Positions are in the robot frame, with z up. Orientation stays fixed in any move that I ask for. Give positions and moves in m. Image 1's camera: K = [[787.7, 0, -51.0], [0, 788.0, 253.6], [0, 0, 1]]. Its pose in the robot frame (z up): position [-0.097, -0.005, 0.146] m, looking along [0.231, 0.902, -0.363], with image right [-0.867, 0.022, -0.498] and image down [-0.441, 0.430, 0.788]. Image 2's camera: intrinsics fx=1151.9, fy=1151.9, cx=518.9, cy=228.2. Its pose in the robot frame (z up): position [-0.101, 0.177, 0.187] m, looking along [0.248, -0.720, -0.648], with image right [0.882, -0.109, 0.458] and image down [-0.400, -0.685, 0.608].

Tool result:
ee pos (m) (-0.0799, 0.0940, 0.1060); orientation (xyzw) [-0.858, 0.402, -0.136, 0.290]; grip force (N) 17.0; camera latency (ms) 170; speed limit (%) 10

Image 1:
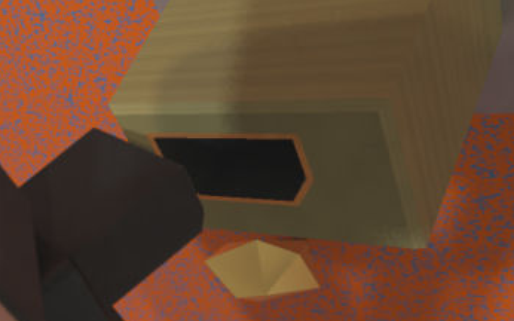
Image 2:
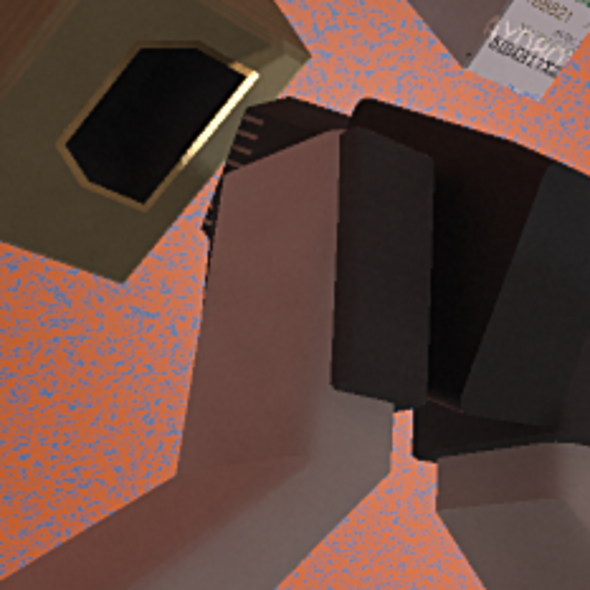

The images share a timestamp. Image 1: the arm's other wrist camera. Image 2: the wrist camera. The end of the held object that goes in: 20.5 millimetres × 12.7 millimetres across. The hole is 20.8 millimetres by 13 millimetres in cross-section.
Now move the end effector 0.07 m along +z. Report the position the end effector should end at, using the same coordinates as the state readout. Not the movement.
(-0.0799, 0.0940, 0.1760)
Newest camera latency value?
170 ms
